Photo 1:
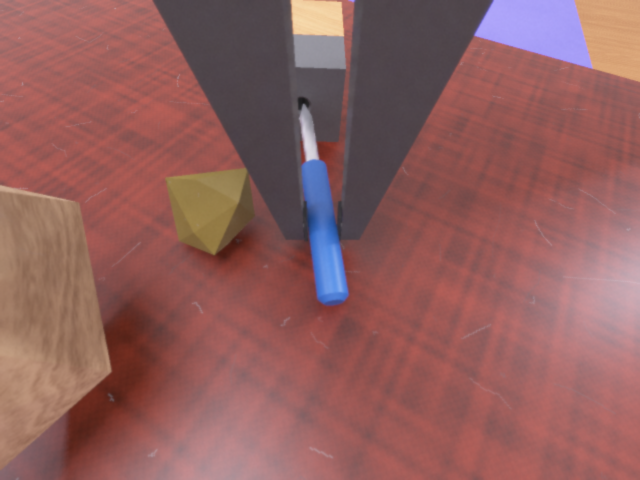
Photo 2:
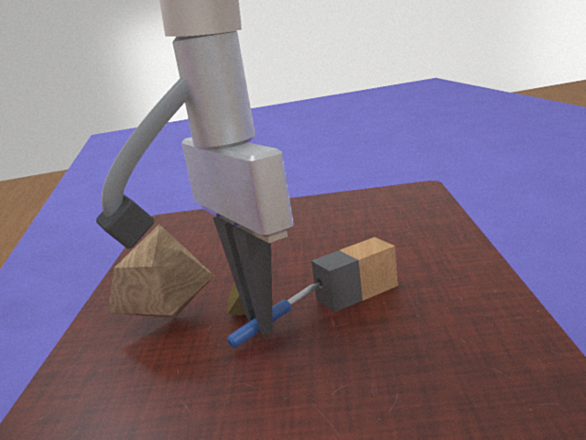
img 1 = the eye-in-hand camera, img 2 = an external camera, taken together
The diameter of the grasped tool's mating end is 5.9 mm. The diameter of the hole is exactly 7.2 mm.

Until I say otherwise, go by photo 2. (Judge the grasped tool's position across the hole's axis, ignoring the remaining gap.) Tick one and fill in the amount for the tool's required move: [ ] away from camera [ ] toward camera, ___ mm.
Away from camera, 1.3 mm
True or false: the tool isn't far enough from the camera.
True
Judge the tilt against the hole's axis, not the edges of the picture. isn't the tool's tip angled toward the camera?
no
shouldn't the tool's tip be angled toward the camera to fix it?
yes
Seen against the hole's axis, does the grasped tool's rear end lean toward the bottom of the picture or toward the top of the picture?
Down
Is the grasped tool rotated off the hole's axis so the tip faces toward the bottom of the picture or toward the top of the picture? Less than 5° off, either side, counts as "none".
Up
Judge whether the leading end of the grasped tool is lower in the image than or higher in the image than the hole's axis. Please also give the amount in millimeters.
0.2 mm higher
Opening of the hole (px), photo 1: (301, 105)
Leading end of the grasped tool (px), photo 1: (303, 104)
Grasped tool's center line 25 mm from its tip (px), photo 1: (309, 144)
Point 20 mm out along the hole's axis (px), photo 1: (300, 132)
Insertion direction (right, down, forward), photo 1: [0.01, -0.83, 0.56]
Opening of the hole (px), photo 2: (319, 283)
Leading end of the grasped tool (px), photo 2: (319, 282)
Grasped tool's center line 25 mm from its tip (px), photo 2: (298, 297)
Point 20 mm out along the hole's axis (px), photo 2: (300, 290)
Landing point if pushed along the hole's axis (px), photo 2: (320, 282)
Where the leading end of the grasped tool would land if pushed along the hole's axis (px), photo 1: (303, 104)
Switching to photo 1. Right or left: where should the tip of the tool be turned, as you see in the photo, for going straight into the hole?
right
